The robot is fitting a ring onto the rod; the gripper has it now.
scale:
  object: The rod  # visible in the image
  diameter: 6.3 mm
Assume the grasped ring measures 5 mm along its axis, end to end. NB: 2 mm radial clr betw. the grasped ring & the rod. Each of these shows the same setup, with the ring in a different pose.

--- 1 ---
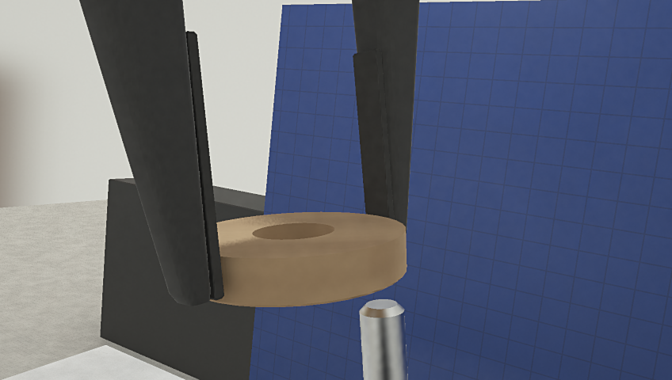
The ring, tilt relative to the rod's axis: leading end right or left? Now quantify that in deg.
Left, 1.4 degrees
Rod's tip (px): (381, 303)
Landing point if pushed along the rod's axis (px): (299, 326)

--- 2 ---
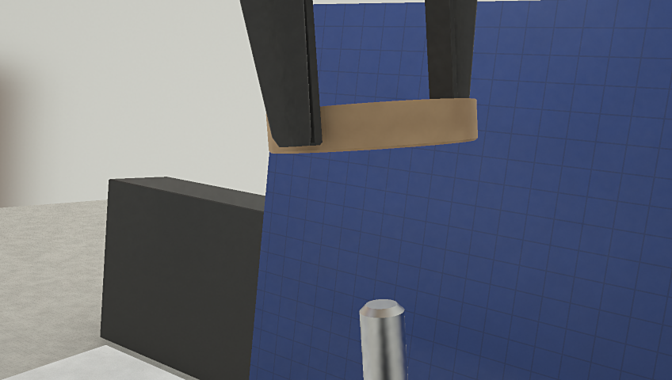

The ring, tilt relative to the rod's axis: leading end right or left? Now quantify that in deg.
0.0 degrees
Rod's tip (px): (381, 303)
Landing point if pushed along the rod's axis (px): (381, 303)

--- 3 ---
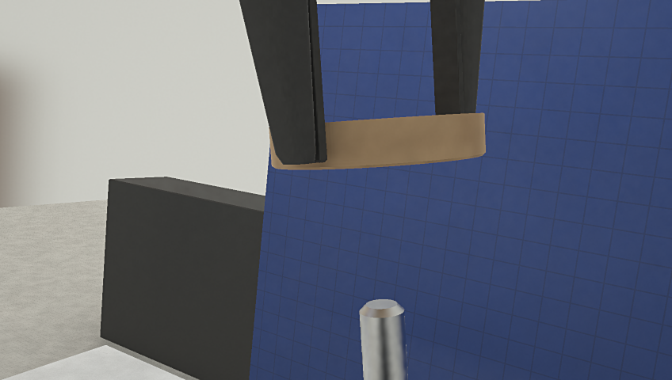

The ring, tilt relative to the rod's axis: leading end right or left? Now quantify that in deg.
0.0 degrees
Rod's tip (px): (381, 303)
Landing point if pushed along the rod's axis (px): (385, 307)

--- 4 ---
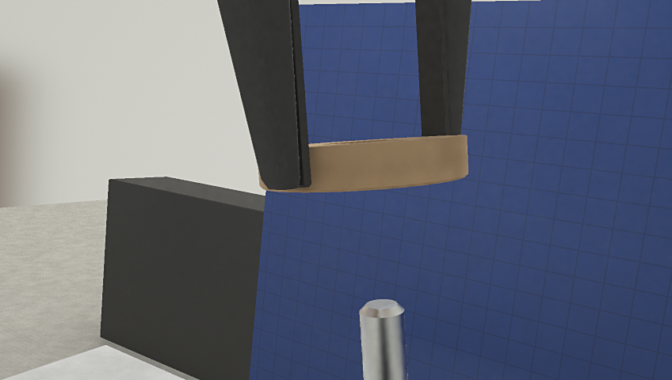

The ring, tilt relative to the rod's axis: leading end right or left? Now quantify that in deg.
0.0 degrees
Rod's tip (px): (381, 303)
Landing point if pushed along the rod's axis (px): (370, 305)

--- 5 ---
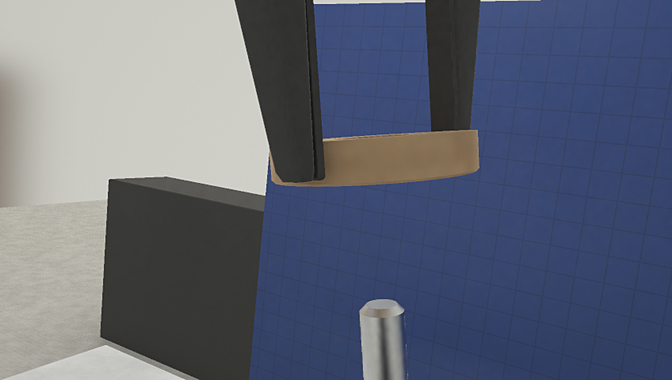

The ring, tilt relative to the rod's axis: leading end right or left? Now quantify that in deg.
Right, 0.1 degrees
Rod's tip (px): (381, 303)
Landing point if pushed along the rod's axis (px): (381, 303)

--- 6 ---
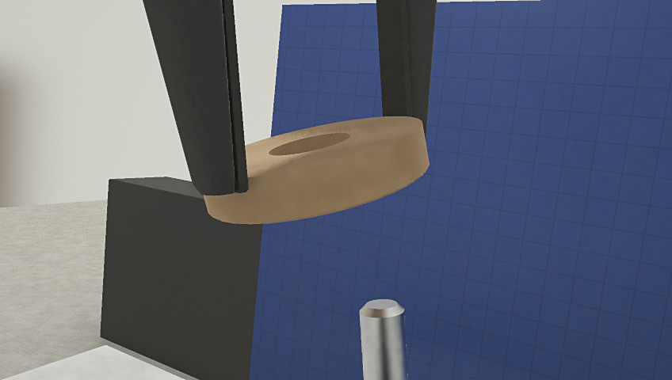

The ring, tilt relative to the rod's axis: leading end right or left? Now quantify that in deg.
Right, 8.0 degrees
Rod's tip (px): (381, 303)
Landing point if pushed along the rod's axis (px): (328, 322)

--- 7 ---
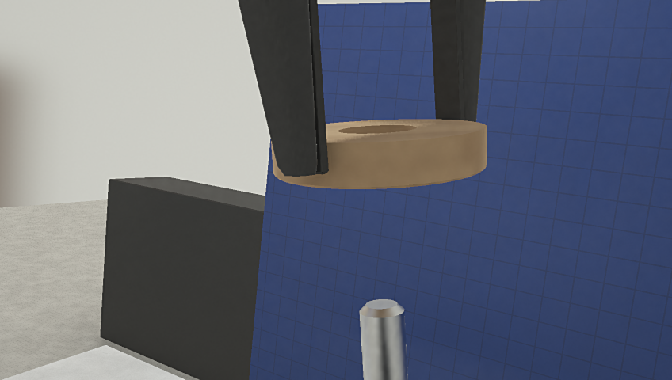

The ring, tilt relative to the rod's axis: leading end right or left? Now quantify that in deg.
Left, 1.2 degrees
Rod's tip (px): (381, 303)
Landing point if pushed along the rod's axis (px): (386, 307)

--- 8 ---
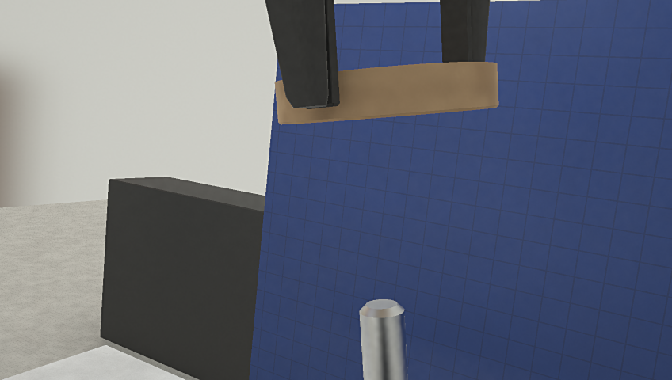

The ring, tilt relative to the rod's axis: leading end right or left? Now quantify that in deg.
Right, 0.6 degrees
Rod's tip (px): (381, 303)
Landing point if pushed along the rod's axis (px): (397, 311)
